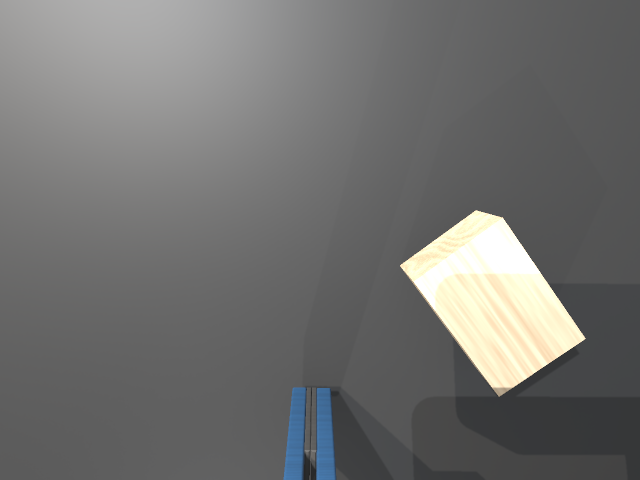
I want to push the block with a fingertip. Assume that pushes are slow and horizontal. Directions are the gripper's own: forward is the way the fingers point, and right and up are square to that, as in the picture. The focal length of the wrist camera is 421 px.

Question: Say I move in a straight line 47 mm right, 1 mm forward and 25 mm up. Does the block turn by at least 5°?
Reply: Yes

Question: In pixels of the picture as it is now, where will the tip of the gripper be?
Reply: (476, 335)

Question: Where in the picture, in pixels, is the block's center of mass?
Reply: (487, 299)

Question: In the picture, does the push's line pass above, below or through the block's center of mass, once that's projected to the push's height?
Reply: Below it

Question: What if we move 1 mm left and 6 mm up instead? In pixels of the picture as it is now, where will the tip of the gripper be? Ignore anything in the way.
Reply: (309, 395)
